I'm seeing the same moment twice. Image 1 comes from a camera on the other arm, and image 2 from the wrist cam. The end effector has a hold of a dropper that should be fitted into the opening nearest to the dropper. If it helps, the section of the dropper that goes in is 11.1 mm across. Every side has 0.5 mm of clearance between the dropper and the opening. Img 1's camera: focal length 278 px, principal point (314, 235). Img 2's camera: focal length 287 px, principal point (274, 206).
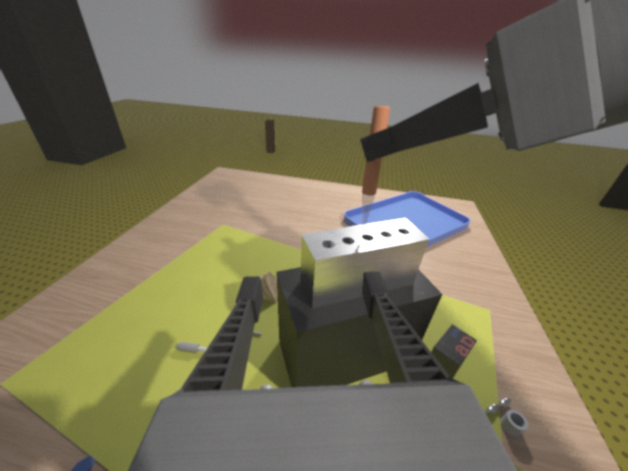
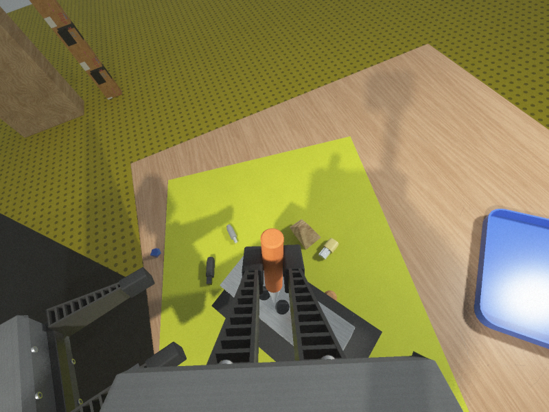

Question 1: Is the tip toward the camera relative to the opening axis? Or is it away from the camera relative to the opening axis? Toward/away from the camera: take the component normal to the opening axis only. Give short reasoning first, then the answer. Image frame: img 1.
Img 1: tip at (362, 233), opening at (367, 237)
Img 2: tip at (274, 301), opening at (282, 306)
Let g be the gap along the axis, d the offset away from img 1's camera, and s the offset to the right in img 1
s ≈ -5.0 mm
In img 1 it looks 2.4 mm out along the axis: 0.83 g + 0.56 d + 0.01 s = 2.4
In img 2 it looks -2.9 mm across the axis (right is positive): 0.97 d - 0.25 s = -2.9
Solving: g = 5.8 mm, d = -4.3 mm
Answer: Toward
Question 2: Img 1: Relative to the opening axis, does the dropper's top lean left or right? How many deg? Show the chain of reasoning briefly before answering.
Tip at (362, 233)
50 mm back along its center line: (370, 179)
If it were straight, that would be at (371, 182)
The difference has a component of 1.7 px left
At about 1.24 px/mm, that's 1.7 / 1.24 = 1.4 mm
Its top leans asin(1.4 / 50) = 2° that way, so its tip points right
Answer: Left, 2°
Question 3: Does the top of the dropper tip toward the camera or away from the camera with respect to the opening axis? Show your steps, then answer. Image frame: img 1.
If it were straight, the dropper would be seen about 57° from end-on
It's seen about 67° from end-on
Its top leans 67 - 57 = 10° away from the camera, so its tip points toward the camera
Answer: Away
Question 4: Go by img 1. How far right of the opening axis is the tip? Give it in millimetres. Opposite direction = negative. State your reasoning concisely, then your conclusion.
Tip at (362, 233), opening at (367, 237)
Gap along the axis ≈ 5.7 mm
Pushed straight in, it lands at (361, 238)
Its miss has a component of 5.5 px left
Scale that way ≈ 1.1 px/mm
Offset = 5.5 / 1.1 = 5.0 mm
Answer: -5.0
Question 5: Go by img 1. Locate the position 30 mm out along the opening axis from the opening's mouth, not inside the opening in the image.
(373, 209)
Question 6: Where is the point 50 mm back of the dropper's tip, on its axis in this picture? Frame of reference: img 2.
(273, 277)
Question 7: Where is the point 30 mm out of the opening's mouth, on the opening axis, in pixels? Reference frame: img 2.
(276, 298)
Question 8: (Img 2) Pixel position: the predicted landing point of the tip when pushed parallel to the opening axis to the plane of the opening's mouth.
(275, 303)
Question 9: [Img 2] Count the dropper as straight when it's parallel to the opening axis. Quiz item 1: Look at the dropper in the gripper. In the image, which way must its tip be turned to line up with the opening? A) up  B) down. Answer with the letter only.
A
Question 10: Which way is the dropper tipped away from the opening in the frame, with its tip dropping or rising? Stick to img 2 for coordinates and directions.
dropping
